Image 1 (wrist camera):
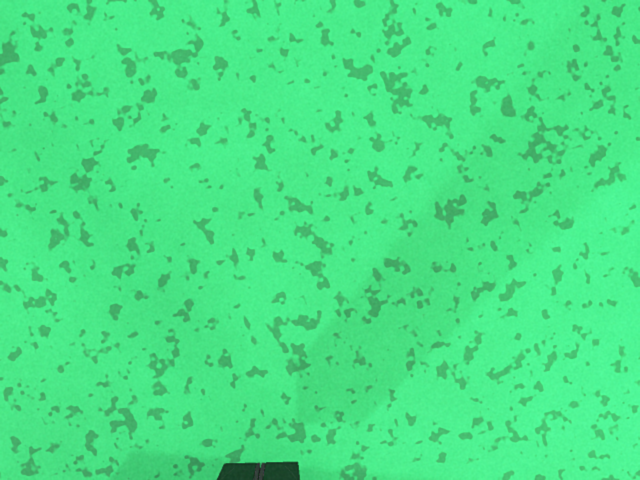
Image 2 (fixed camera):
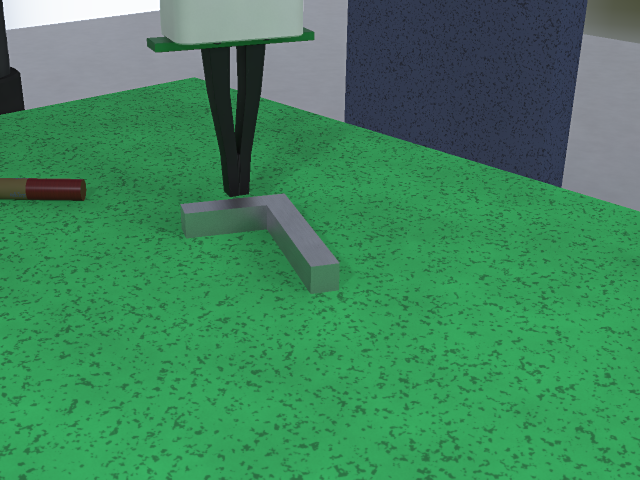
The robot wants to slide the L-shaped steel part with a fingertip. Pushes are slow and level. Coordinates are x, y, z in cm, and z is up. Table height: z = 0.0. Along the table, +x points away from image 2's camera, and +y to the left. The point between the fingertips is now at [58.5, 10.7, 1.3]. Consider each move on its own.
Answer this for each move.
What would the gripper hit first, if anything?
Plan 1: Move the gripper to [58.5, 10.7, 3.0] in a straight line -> Nothing
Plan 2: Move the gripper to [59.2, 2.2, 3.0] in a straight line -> Nothing
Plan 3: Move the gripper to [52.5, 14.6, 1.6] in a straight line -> The L-shaped steel part
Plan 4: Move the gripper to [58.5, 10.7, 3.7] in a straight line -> Nothing
